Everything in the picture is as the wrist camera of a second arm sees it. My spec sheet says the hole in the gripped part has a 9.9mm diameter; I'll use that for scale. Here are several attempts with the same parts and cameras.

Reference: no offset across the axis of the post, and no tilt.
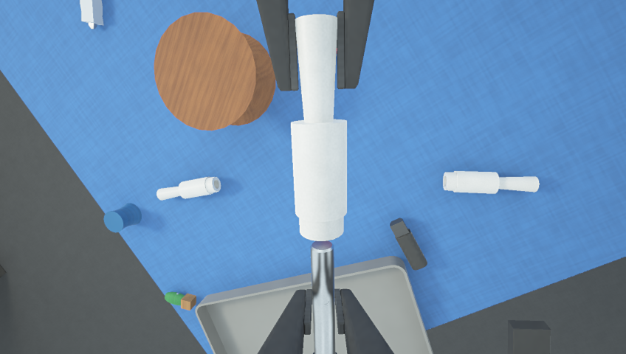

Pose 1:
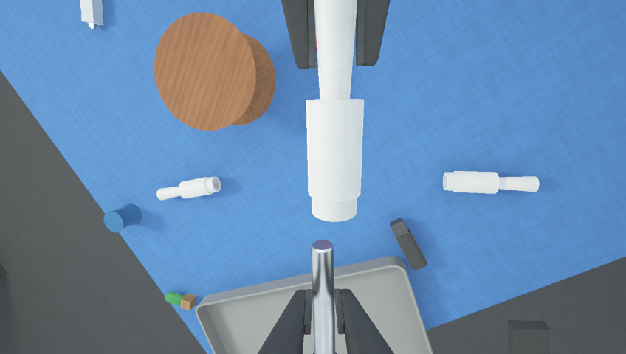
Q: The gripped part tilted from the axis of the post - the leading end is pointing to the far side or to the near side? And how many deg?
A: 2° to the far side
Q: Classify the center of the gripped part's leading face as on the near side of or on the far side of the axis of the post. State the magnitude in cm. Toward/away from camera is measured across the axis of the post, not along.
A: 0.15 cm to the far side

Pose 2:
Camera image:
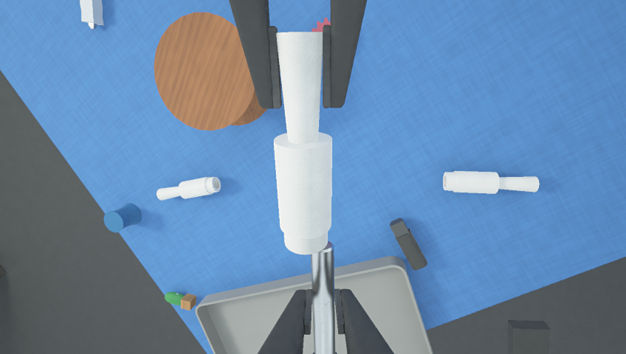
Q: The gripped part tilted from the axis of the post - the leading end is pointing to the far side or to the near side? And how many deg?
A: 9° to the far side
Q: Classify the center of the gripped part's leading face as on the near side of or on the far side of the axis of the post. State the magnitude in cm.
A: 0.09 cm to the far side

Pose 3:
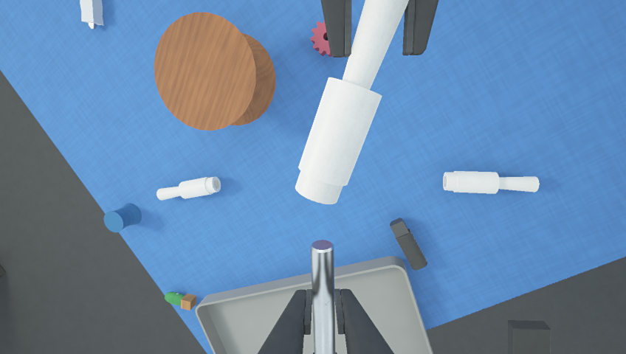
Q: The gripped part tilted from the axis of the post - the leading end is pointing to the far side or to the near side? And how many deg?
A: 0°
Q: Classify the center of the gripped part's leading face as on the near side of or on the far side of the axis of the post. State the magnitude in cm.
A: 0.32 cm to the far side

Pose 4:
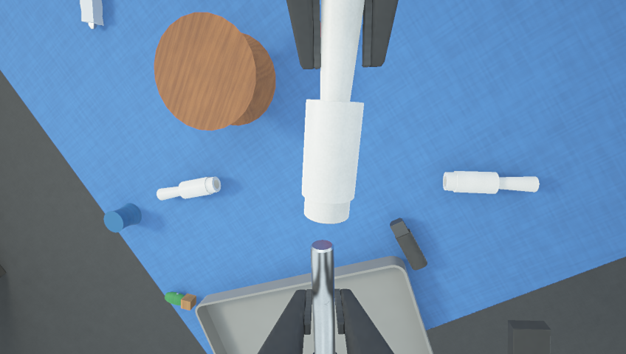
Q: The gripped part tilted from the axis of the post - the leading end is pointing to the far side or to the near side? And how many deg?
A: 0°
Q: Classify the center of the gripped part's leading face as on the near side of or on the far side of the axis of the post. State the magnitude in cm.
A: 0.00 cm

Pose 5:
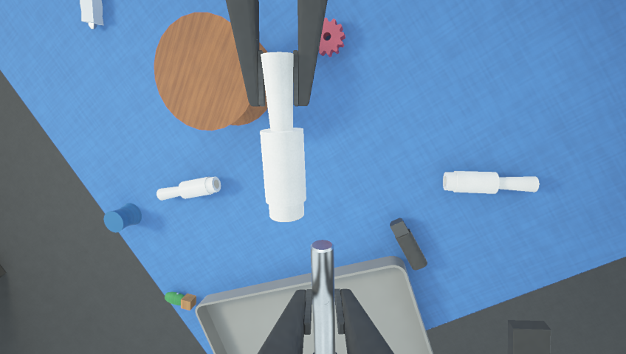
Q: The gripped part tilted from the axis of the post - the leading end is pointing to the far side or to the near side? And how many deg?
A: 0°
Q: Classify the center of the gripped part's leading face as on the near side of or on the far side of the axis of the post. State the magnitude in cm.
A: 2.98 cm to the far side

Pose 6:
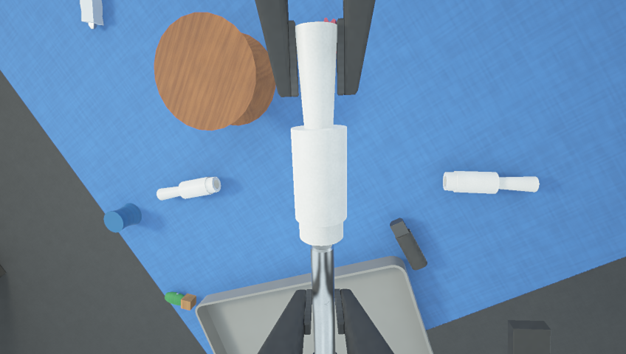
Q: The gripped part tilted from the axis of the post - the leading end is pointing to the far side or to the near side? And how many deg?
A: 0°
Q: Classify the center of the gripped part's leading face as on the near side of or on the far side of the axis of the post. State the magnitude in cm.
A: 0.00 cm

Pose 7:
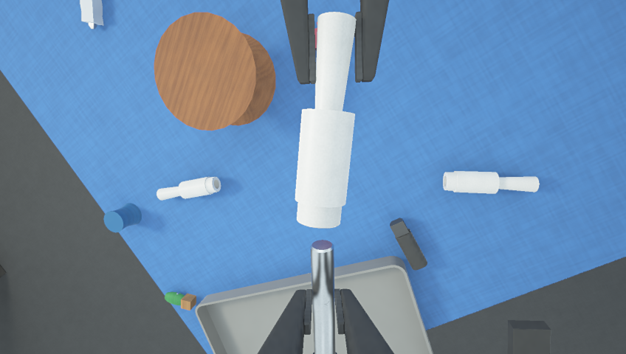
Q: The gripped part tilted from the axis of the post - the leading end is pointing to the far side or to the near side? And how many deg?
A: 8° to the near side
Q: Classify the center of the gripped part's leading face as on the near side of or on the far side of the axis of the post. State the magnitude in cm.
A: 0.14 cm to the far side
